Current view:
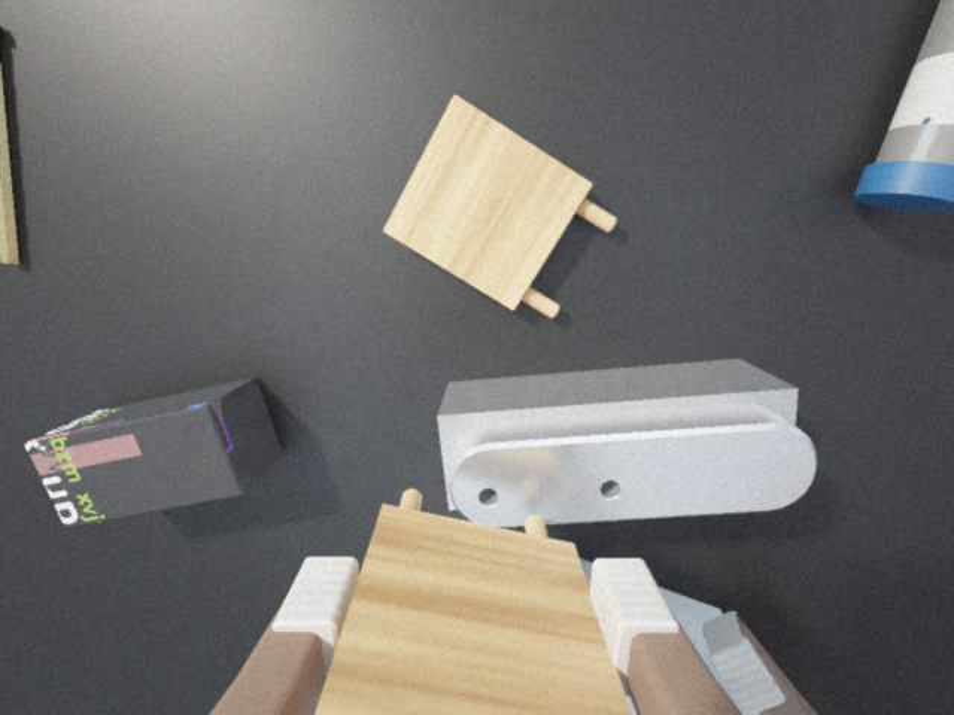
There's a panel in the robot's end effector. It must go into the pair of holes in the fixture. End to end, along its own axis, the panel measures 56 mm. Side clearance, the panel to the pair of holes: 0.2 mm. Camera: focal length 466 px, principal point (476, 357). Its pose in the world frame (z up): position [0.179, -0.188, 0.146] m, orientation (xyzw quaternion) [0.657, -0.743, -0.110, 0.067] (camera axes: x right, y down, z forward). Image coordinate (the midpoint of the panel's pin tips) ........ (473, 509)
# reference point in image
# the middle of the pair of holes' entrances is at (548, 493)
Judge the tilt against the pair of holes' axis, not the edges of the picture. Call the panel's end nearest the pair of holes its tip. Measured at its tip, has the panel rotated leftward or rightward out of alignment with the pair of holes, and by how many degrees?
Leftward, 4°
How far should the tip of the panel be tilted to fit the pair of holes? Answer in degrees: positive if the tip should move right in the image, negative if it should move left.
+4°
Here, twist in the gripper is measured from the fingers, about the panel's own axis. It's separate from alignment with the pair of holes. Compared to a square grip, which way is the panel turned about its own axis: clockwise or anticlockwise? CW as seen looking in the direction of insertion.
clockwise
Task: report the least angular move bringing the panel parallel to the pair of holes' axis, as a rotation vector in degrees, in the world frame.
[-3, 1, 0]
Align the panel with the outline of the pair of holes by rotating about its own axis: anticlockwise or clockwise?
anticlockwise
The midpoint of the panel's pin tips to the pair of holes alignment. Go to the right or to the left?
right
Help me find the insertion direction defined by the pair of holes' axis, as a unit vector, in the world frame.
[0.00, 0.00, -1.00]
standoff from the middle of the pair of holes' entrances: 5 mm
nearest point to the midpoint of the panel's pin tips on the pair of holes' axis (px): (551, 504)
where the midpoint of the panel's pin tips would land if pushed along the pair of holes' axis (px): (474, 498)
